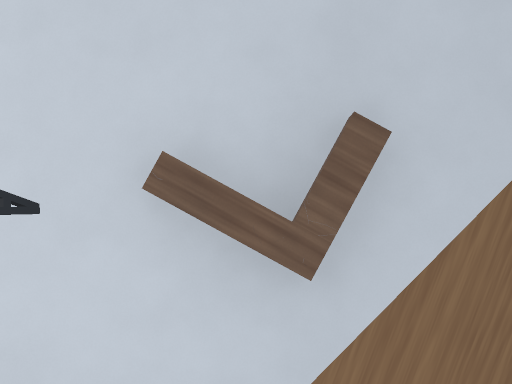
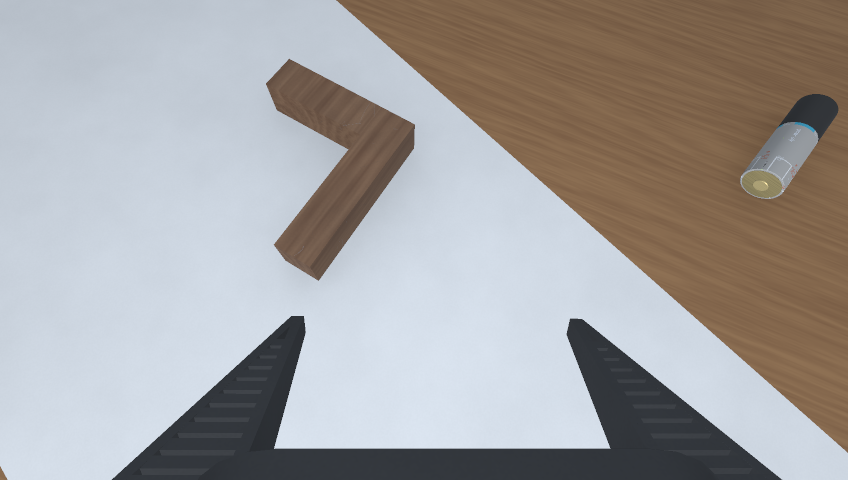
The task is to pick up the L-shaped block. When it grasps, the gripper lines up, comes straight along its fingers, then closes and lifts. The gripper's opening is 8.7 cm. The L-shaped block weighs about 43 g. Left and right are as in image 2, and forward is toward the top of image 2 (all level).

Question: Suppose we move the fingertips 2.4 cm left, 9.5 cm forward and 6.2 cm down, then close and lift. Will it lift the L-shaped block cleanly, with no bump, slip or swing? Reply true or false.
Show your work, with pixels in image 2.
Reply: Open fingertips: [301, 168] and [464, 171]
Their height above the table: 1.0 cm
Way in: clear.
The fingers overlap it by 2.3 cm from their tips.
Width at the pads: 2.9 cm
Once gripped, the pads press on it head-on.
Weight: about 43 g
Center of mass: [341, 157]
The pads can hold that.
Answer: true

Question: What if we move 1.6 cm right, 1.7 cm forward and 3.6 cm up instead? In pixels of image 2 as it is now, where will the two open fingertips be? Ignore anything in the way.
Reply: [342, 233] and [660, 238]

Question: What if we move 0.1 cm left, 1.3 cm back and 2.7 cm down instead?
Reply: [315, 374] and [547, 375]

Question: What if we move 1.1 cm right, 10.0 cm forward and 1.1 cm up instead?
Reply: [352, 59] and [574, 66]
